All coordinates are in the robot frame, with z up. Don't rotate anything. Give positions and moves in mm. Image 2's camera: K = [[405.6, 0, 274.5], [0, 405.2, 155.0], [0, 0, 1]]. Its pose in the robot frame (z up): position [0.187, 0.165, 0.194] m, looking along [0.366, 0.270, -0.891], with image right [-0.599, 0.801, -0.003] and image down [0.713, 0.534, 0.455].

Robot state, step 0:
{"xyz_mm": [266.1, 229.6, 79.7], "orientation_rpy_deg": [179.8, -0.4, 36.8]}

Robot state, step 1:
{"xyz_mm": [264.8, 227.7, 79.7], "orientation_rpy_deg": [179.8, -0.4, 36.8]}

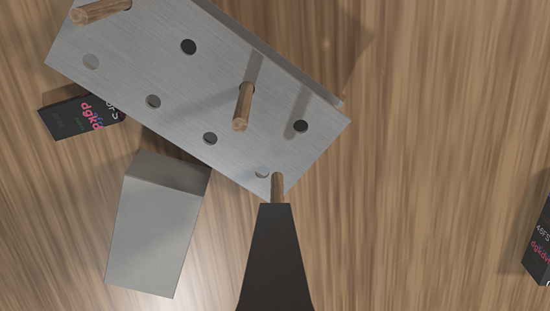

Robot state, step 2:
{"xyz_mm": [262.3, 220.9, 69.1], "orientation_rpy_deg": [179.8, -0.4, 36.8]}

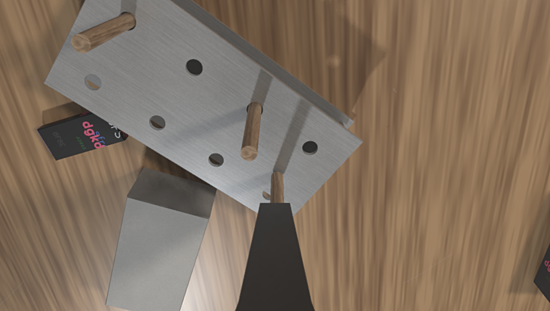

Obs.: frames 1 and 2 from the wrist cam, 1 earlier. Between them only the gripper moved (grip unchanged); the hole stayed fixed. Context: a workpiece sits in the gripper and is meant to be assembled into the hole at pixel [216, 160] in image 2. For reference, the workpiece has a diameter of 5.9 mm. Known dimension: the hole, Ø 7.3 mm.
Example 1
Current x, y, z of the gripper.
[262.3, 220.9, 69.1]
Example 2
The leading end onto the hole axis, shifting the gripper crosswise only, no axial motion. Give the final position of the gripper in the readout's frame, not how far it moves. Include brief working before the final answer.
Now at [262.3, 220.9, 69.1]
Move by [10.7, -27.6, 0.0]
x: 262.3 + 10.7 = 273.0
y: 220.9 - 27.6 = 193.3
z: 69.1 + 0.0 = 69.1
Answer: [273.0, 193.3, 69.1]
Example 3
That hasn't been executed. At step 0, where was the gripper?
[266.1, 229.6, 79.7]
